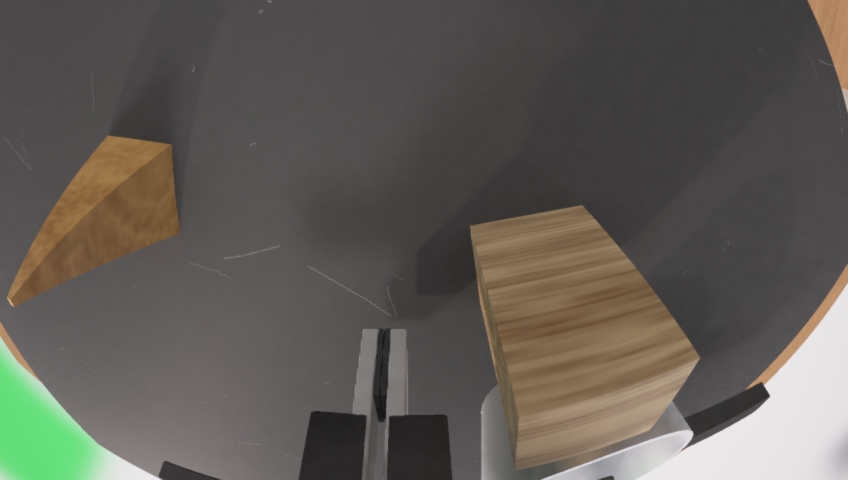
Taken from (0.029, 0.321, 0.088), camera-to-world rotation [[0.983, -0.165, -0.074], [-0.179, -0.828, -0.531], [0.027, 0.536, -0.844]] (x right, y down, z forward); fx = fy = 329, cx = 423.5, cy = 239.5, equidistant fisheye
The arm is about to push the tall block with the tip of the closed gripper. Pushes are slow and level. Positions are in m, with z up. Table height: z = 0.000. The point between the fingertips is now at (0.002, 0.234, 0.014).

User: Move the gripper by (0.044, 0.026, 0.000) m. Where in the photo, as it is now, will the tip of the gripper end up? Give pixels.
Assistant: (512, 267)

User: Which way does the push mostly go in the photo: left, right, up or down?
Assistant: right

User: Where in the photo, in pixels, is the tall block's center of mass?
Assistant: (560, 324)

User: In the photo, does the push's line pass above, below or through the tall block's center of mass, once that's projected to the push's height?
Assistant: Above it

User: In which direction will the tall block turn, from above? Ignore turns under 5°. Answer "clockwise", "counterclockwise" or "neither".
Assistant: clockwise
